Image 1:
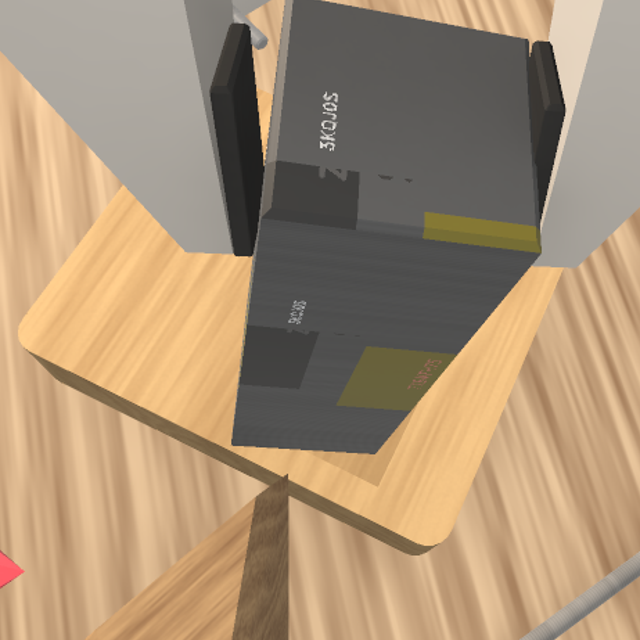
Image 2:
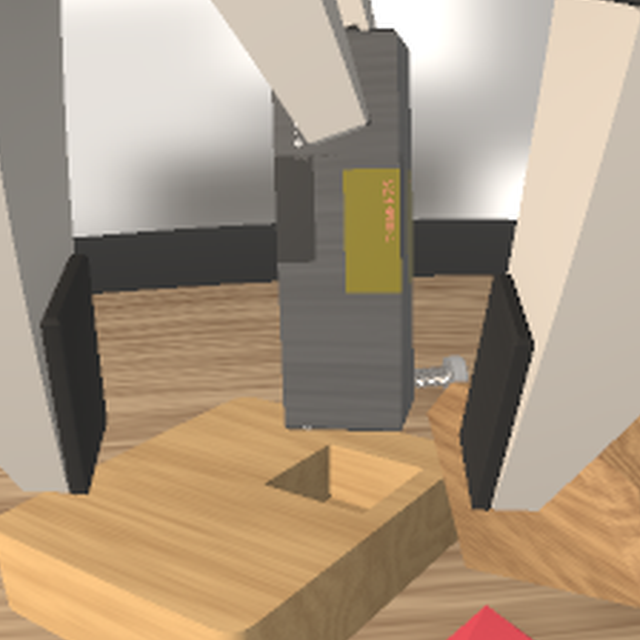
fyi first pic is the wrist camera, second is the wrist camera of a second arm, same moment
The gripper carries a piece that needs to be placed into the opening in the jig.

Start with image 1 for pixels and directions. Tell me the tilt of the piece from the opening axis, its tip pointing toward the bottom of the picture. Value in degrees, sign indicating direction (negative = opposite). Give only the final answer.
2
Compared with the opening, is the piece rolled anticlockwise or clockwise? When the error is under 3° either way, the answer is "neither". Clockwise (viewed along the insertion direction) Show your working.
Across its tip, its midline runs from (242, 377) to (373, 387)
Matched to the opening, that would run from (251, 352) to (366, 412)
So it's rolled about 24° anticlockwise
So: anticlockwise
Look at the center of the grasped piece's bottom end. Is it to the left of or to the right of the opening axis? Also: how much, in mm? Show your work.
Tip at (309, 382), opening at (346, 394)
Gap along the axis ≈ 20.0 mm
Pushed straight in, it lands at (309, 408)
Its miss has a component of 36.6 px to the left
Scale that way ≈ 4.61 px/mm
Offset = 36.6 / 4.61 = 7.9 mm
So: 7.9 mm left
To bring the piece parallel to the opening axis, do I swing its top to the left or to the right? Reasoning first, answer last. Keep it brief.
Tip at (309, 382)
50 mm back along its center line: (349, 275)
If it were straight, that would be at (307, 282)
The difference has a component of 41.6 px to the right
At about 7.2 px/mm, that's 41.6 / 7.2 = 5.8 mm
Its top leans asin(5.8 / 50) = 7° that way, so its tip points to the left
So: left
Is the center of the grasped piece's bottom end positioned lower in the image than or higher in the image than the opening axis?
lower
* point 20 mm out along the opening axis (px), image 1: (350, 367)
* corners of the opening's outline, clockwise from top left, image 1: (318, 308), (436, 365), (378, 487), (252, 424)
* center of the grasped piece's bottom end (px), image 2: (352, 416)
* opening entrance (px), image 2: (344, 476)
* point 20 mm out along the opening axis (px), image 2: (343, 403)
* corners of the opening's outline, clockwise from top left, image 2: (262, 484), (329, 444), (423, 468), (362, 514)
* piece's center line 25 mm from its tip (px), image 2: (350, 312)
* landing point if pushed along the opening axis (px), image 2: (352, 490)
